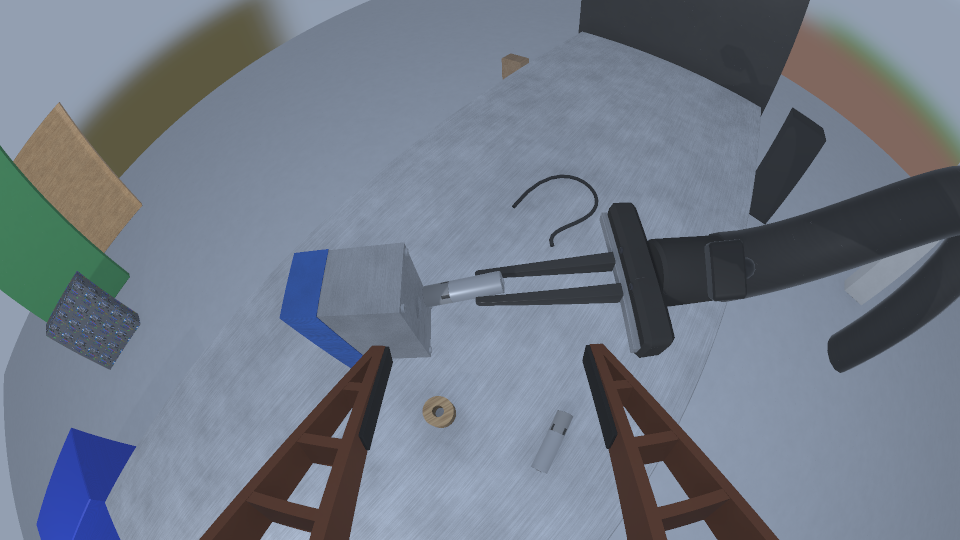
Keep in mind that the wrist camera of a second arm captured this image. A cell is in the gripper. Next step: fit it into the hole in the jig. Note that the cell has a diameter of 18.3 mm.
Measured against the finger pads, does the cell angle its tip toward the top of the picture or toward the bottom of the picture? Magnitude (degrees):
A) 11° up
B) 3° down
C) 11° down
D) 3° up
B
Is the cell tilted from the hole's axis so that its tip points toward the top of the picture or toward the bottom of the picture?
Down
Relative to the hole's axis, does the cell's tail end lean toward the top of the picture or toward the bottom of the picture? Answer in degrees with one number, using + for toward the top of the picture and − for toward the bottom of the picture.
6
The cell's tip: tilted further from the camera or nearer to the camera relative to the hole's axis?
Further
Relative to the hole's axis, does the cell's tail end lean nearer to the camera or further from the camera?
Nearer
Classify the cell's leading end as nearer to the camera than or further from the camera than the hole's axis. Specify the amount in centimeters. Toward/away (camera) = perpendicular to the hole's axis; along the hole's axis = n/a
Hard to tell from this view: somewhere between 1.80 cm nearer and 0.10 cm nearer. A closer look or another angle would help.
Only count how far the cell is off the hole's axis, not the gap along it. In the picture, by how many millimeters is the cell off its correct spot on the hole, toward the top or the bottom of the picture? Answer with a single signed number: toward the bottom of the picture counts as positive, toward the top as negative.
-8.8 mm
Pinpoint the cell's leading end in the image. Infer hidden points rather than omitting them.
(426, 296)
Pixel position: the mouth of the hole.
(418, 307)
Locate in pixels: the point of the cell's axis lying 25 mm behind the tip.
(454, 291)
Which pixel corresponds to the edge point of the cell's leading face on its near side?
(422, 296)
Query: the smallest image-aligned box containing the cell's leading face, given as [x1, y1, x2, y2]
[422, 285, 430, 307]
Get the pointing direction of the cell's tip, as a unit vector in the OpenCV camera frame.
[-0.97, 0.20, 0.17]
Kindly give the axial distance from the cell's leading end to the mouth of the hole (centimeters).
0.84 cm
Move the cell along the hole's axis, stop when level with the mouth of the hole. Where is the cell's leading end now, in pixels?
(416, 297)
